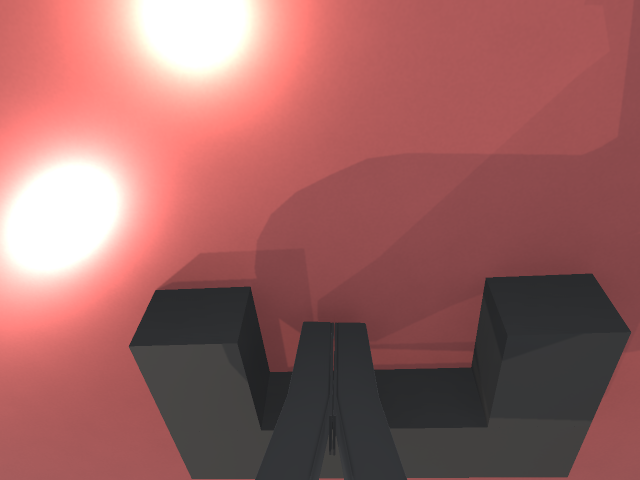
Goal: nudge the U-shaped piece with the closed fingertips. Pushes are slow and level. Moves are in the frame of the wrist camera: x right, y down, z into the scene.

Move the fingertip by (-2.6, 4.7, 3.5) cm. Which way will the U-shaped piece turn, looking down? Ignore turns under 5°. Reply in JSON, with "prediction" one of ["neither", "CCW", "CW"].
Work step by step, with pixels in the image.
The push goes from (334, 342) to (256, 454).
In the image, it goes mostly down.
The center of mass is at (370, 400). Projected to the push's height, it's at (369, 386).
The push's line passes left of the center of mass.
Pushing down, left of the center of mass, turns it counterclockwise.
Answer: {"prediction": "CCW"}

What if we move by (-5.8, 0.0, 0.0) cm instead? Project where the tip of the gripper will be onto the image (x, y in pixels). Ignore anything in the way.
(122, 342)

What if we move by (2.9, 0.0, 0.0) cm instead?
(439, 342)
